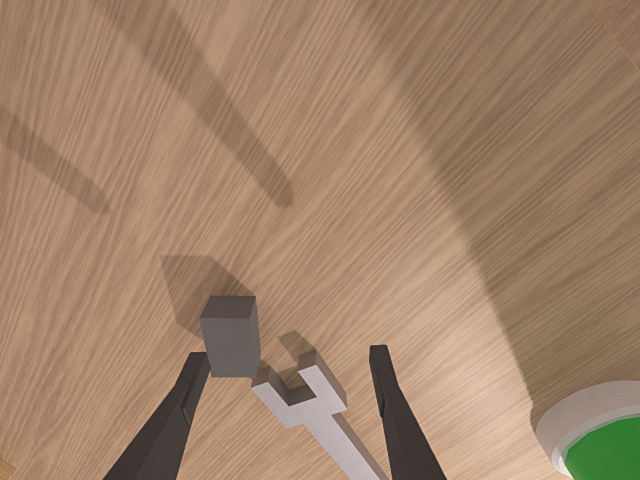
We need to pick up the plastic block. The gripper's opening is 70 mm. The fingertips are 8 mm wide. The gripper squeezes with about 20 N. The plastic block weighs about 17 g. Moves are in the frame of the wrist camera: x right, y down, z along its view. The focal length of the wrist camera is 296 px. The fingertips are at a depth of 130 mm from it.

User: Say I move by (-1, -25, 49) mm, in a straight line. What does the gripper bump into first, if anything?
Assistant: The plastic block
